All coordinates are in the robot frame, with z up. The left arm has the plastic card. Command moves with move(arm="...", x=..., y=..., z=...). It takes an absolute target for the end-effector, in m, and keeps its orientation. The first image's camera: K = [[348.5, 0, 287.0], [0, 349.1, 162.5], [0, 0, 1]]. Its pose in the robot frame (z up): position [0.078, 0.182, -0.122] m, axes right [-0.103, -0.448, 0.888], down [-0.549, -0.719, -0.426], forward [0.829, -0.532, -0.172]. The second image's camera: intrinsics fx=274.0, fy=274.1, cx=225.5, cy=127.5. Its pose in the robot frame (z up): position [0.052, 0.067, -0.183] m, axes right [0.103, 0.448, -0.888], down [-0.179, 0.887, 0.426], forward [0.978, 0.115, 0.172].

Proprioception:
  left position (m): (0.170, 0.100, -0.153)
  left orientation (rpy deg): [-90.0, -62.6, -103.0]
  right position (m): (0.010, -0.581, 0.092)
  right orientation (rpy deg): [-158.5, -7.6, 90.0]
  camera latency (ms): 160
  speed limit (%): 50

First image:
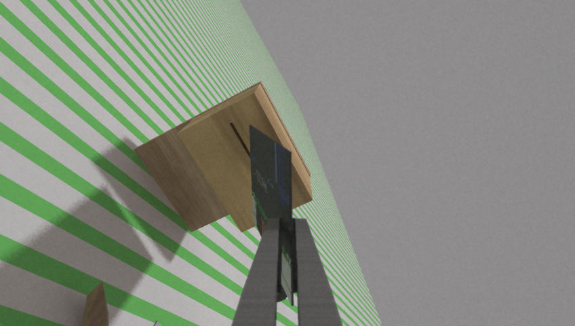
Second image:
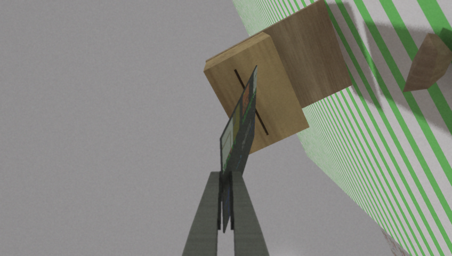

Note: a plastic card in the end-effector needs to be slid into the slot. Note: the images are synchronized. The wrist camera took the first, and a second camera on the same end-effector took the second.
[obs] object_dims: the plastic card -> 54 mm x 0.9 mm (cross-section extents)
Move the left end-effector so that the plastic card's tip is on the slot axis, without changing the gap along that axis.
move(arm="left", x=0.170, y=0.102, z=-0.151)
